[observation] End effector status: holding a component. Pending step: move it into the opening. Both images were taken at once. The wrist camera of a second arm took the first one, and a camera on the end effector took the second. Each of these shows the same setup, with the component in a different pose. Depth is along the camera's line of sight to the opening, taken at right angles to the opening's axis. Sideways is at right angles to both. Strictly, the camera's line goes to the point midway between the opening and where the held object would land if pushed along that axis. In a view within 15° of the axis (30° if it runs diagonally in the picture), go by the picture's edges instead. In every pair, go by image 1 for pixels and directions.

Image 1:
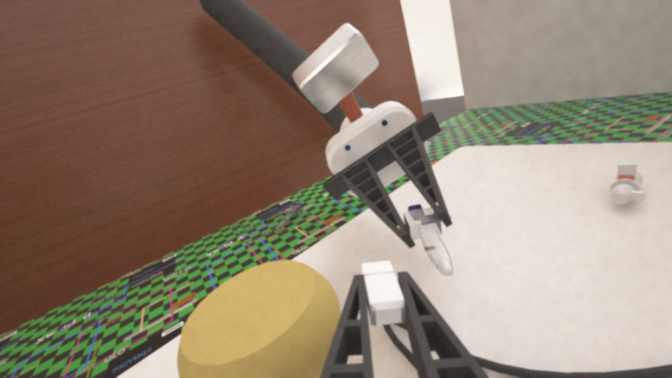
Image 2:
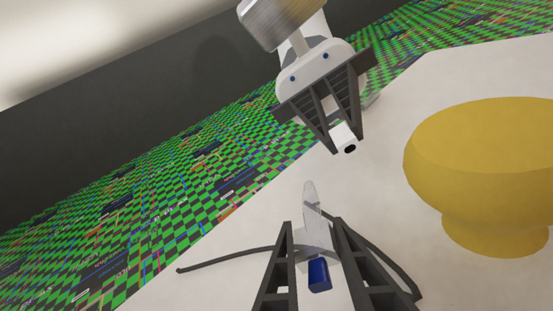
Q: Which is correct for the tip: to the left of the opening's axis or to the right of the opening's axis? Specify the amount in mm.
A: Right, 25.3 mm

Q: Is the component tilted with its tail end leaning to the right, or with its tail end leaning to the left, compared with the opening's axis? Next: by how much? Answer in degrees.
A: Right, 4°

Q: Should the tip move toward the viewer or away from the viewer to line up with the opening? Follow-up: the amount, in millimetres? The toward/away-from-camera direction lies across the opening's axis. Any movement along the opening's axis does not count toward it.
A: Toward, 14.7 mm

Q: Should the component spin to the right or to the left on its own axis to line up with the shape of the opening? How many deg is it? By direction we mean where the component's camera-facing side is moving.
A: Right, 7°
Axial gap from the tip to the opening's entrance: 0.8 mm

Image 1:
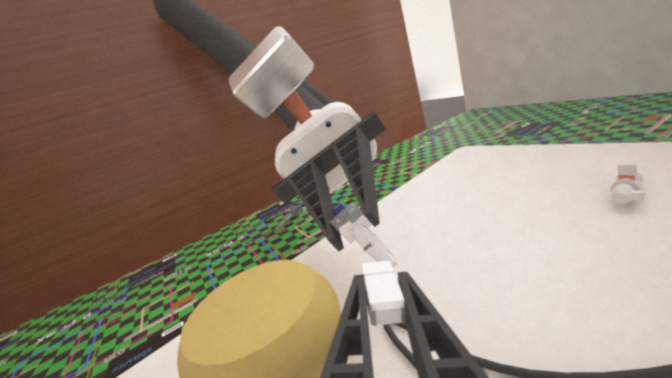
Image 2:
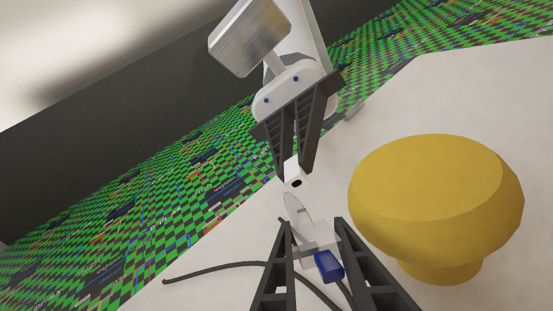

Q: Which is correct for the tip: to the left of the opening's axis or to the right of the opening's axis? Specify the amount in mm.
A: Right, 7.1 mm

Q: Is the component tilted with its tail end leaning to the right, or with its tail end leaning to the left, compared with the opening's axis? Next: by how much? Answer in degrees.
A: Left, 17°

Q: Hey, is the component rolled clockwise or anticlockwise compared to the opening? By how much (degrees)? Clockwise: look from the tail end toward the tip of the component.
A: Clockwise, 31°
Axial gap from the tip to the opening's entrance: 3.3 mm

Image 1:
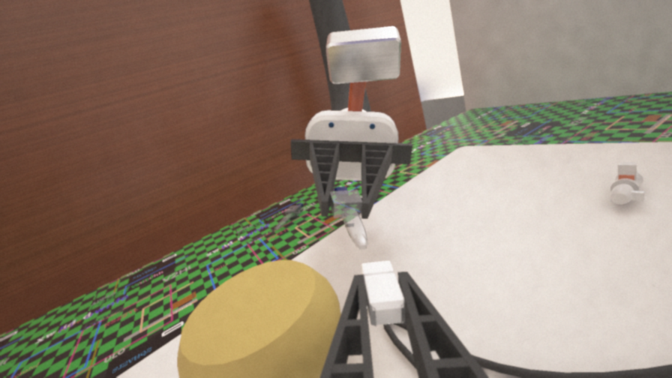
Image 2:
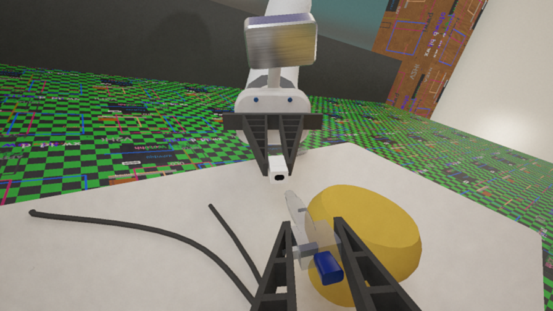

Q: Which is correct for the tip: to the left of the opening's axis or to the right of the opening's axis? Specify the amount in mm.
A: Left, 2.7 mm

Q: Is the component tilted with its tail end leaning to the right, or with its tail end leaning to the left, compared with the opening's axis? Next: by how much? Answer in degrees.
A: Left, 5°

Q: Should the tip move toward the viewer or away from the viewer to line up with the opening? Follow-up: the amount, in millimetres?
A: Away, 1.5 mm

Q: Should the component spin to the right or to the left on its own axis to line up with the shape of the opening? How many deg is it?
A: Left, 5°
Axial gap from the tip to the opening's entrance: 17.9 mm
